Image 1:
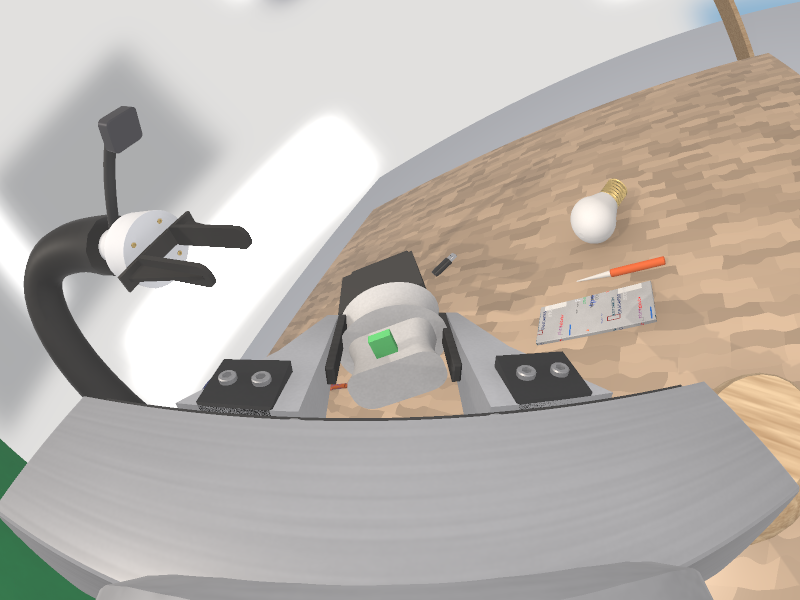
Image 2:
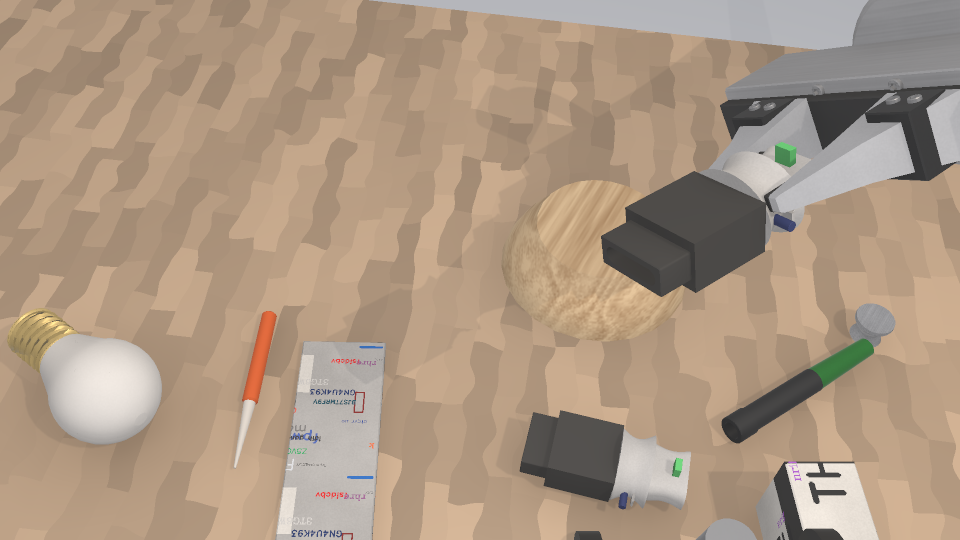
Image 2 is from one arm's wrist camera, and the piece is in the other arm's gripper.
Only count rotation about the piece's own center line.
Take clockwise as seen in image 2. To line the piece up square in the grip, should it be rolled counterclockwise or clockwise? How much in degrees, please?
20° counterclockwise
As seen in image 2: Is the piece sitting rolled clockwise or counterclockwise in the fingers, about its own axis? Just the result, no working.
Clockwise
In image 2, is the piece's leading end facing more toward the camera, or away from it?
Toward
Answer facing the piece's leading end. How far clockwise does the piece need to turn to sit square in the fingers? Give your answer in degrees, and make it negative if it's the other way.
-20
